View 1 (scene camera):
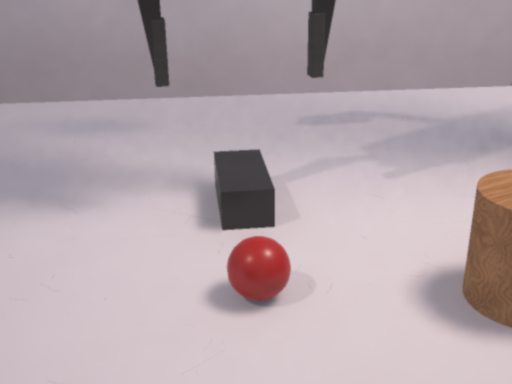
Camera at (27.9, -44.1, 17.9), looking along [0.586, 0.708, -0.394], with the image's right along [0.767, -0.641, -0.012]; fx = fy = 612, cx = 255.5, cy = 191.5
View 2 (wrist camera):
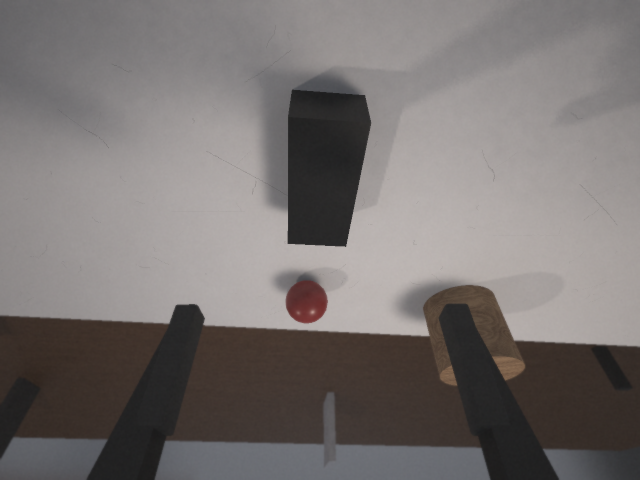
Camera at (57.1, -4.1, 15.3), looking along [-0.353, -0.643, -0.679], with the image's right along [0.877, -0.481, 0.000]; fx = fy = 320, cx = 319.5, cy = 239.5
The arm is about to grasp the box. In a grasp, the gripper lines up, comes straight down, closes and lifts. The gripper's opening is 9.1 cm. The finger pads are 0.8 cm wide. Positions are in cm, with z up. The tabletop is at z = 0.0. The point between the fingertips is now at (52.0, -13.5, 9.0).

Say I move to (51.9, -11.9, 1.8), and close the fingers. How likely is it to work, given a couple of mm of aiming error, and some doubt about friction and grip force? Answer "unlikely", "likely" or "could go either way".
likely
